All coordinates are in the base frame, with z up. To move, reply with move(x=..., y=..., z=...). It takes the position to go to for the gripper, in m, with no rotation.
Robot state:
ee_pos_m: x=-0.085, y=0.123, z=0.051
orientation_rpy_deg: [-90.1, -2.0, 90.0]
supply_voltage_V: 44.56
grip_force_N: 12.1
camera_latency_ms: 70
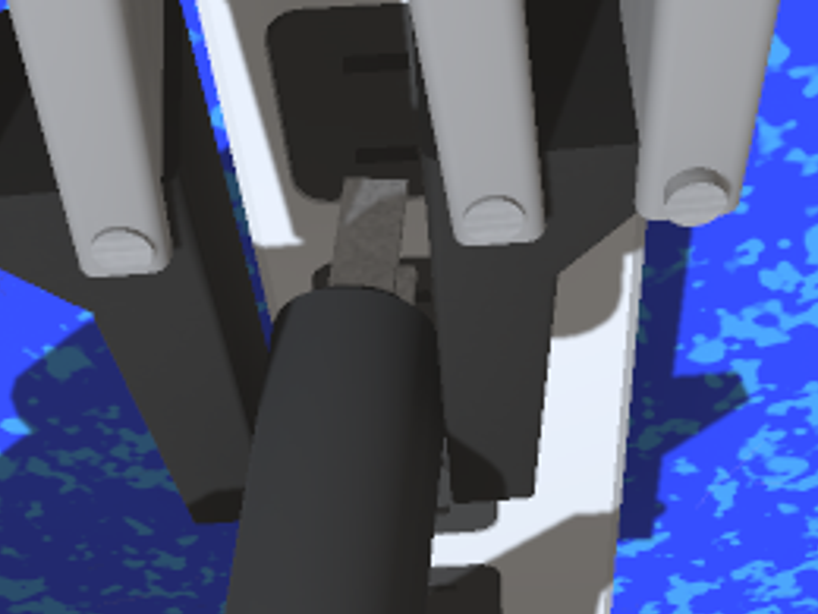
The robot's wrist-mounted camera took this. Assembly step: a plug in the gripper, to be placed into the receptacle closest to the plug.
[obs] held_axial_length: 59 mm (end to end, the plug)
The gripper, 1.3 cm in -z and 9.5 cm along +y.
move(x=-0.085, y=0.218, z=0.038)

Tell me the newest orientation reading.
[-90.1, -2.0, 90.0]
